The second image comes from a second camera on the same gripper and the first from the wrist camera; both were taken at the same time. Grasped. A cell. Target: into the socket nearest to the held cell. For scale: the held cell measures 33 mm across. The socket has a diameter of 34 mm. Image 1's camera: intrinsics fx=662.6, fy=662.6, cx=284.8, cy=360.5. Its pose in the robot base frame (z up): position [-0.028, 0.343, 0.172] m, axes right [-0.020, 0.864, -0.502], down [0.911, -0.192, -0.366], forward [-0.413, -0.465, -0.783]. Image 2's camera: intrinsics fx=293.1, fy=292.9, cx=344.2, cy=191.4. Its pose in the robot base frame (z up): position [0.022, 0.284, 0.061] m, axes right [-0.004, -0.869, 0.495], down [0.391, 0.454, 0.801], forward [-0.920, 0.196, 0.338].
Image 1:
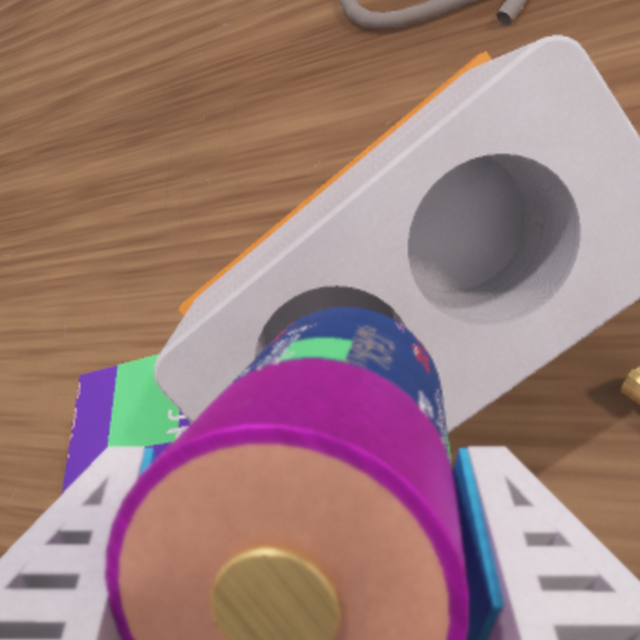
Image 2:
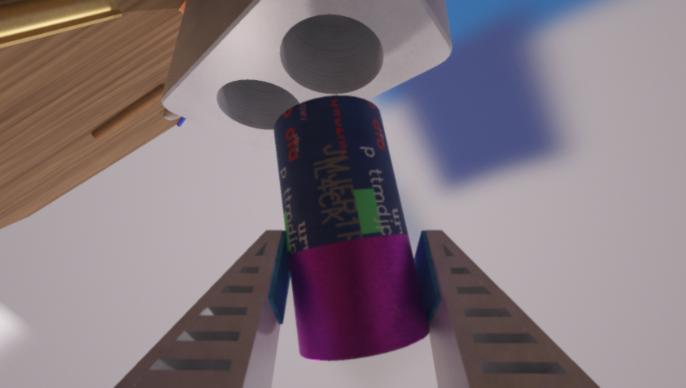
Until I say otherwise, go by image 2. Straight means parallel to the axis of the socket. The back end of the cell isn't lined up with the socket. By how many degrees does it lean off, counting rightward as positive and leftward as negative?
+10°

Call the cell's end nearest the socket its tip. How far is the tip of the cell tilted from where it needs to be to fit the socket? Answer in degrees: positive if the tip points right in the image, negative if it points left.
-10°

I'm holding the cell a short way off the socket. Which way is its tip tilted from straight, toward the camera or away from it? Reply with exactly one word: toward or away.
toward

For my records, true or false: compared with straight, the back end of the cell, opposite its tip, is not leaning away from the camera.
False

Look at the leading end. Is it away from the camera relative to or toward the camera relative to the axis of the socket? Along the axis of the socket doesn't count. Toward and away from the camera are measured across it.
Away
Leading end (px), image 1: (346, 399)
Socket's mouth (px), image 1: (334, 364)
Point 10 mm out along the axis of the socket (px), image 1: (336, 381)
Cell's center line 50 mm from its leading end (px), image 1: (297, 540)
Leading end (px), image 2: (328, 126)
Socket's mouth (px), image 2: (332, 60)
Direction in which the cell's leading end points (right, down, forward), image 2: [-0.17, -0.95, 0.27]
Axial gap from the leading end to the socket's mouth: 24 mm
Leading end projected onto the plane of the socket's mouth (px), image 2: (329, 64)
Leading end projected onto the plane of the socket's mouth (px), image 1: (338, 357)

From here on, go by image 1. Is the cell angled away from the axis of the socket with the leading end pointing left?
No

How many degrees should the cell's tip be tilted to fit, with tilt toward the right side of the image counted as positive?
-9°
